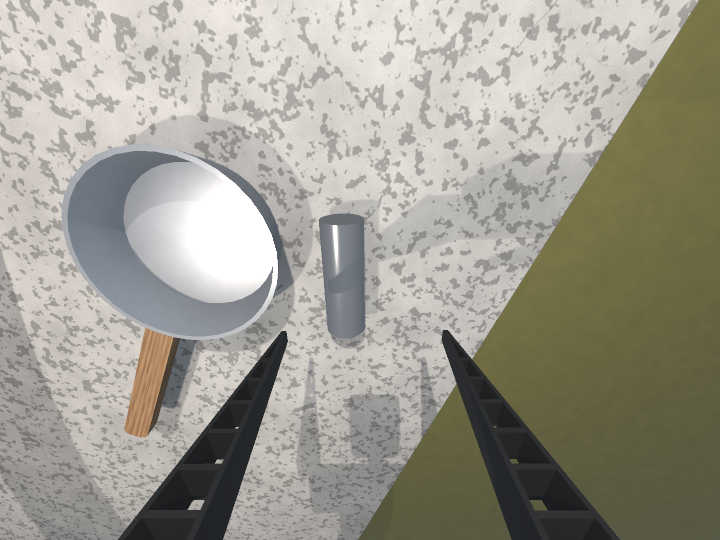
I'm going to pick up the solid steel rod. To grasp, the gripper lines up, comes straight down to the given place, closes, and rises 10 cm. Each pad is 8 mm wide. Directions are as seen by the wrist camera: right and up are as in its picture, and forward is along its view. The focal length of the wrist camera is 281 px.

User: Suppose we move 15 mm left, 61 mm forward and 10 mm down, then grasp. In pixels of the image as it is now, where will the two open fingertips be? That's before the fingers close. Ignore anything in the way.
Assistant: (287, 331) and (403, 330)

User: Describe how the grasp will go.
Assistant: It slips out of the fingers as they lift.

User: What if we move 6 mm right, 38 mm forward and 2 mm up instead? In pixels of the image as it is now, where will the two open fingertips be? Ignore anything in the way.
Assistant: (308, 321) and (435, 320)

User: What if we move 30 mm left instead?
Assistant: (240, 336) and (395, 335)

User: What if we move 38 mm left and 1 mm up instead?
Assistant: (227, 335) and (382, 334)

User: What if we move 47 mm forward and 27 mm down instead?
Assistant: (302, 356) and (424, 355)

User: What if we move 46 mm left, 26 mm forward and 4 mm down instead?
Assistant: (232, 333) and (367, 332)

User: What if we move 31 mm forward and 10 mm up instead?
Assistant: (297, 312) and (430, 311)

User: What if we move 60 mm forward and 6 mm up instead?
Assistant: (305, 312) and (421, 311)
